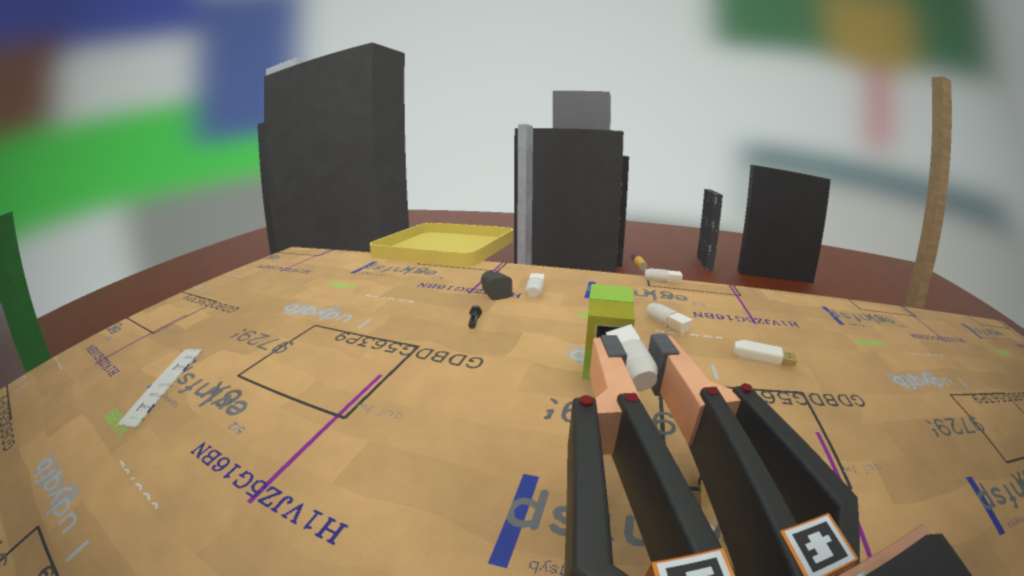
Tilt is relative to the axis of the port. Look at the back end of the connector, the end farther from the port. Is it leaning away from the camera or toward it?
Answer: Away
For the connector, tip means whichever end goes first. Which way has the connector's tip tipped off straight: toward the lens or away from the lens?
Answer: Toward the lens, by 2°.
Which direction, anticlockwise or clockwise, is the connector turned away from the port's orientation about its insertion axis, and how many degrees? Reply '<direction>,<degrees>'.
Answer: anticlockwise,19
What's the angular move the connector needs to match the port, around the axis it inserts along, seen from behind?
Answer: 19 degrees clockwise
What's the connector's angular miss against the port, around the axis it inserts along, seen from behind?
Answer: 19 degrees counterclockwise
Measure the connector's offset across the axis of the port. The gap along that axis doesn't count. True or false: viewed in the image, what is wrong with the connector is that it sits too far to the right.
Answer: True
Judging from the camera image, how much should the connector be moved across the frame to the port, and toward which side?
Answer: 5.5 mm toward the left
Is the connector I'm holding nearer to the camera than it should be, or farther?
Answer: It's nearer than it should be.
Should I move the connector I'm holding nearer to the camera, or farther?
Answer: I should move it farther.
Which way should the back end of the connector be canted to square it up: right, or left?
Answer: It should be canted left.
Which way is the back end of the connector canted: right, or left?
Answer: It's canted right.
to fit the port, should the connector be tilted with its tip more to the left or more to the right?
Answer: right
